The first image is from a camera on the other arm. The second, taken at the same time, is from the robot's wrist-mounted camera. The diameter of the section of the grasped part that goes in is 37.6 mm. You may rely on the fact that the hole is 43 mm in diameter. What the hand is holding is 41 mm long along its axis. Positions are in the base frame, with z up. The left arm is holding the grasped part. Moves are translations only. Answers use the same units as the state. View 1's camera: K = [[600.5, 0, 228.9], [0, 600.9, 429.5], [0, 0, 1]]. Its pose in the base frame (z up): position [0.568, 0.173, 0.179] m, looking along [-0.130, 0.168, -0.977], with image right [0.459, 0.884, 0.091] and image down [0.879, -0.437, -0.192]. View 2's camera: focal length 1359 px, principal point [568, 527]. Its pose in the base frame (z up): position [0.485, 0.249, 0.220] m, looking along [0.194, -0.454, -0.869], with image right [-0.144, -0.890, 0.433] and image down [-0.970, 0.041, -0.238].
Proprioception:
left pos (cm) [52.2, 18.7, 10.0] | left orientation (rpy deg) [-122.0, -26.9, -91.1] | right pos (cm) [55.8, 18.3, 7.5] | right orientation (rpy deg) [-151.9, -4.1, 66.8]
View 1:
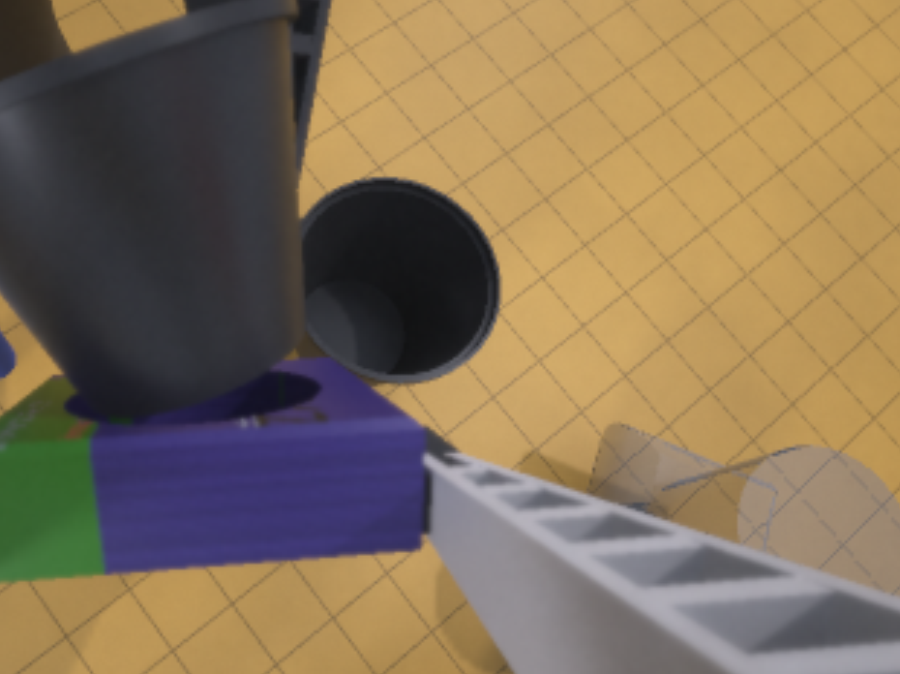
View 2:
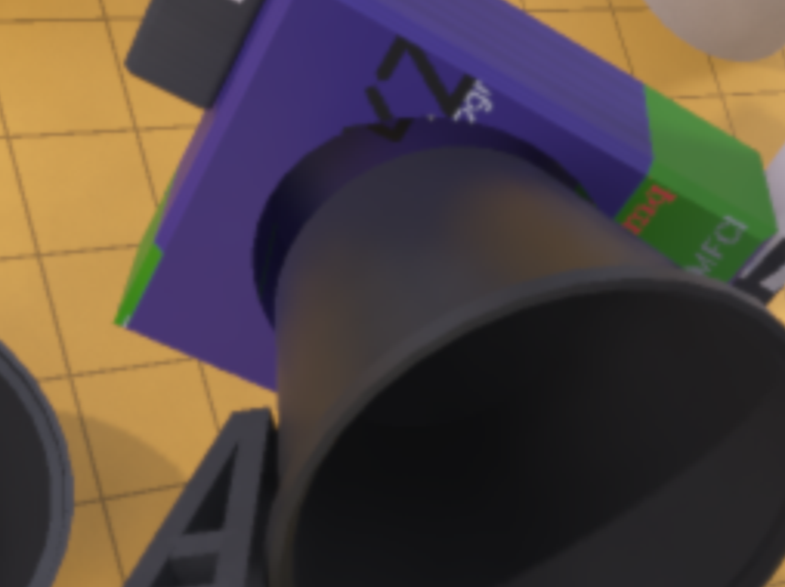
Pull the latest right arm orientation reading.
[-151.9, -4.1, 66.8]
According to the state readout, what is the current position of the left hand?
[52.2, 18.7, 10.0]
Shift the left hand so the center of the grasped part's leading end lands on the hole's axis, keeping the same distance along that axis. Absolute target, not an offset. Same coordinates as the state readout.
[52.1, 18.7, 9.8]
